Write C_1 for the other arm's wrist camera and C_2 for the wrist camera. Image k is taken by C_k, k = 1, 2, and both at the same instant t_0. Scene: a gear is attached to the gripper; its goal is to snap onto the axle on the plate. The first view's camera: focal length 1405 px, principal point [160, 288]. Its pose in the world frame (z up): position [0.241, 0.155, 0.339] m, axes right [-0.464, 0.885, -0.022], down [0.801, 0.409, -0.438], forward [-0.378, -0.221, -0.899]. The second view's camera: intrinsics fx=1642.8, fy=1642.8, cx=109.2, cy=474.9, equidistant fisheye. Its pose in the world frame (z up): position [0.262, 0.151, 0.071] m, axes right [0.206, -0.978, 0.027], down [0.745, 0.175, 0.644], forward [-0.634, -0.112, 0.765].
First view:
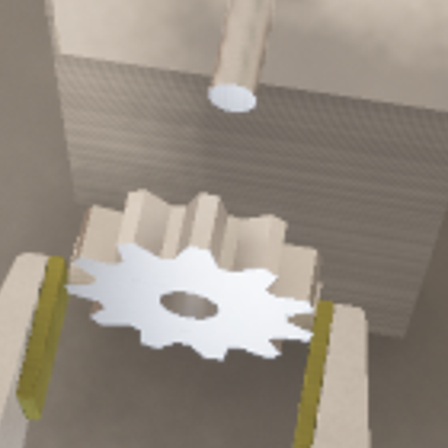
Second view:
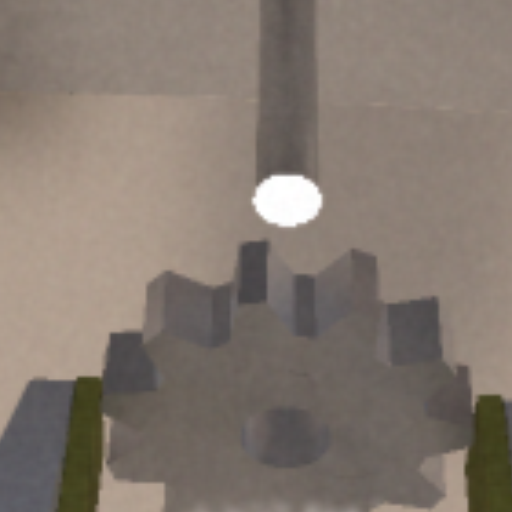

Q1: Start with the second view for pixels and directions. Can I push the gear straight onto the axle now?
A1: Yes. It's lined up and straight, so push it straight on.
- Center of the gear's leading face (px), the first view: [199, 255]
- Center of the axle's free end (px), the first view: [232, 98]
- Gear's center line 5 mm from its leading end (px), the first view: [192, 289]
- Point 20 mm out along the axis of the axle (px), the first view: [206, 224]
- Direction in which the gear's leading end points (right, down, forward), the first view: [0.19, -0.88, 0.42]
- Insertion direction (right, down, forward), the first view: [0.19, -0.88, 0.43]
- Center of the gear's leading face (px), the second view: [286, 376]
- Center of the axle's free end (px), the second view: [287, 200]
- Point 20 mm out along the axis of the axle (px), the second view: [286, 342]
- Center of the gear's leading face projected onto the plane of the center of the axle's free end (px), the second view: [288, 198]
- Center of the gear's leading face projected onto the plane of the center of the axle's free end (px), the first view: [232, 99]
